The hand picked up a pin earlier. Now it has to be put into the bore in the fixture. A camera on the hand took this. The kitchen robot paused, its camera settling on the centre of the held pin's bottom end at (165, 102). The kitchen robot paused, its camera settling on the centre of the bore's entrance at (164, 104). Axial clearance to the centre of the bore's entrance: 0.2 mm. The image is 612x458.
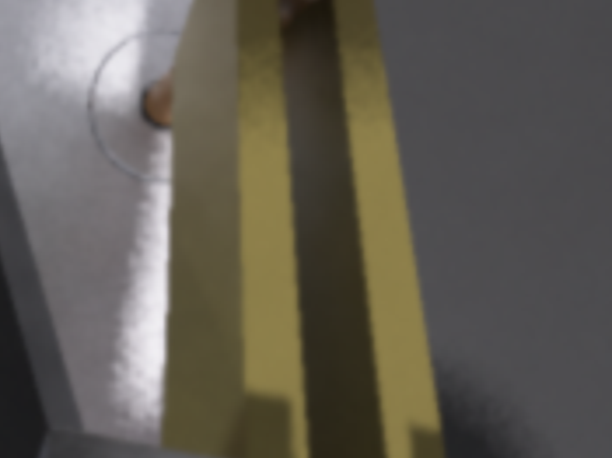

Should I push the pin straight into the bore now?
Yes. It's lined up and straight, so slide it straight in.

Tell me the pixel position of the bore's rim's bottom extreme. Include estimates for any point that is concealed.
(164, 126)

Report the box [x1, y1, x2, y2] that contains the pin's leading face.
[145, 82, 185, 123]

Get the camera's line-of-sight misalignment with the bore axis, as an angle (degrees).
14

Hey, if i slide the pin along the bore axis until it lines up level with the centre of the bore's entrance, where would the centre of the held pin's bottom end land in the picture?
(165, 103)

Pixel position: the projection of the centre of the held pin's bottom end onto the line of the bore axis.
(164, 103)

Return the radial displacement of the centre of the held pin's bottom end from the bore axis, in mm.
0.1
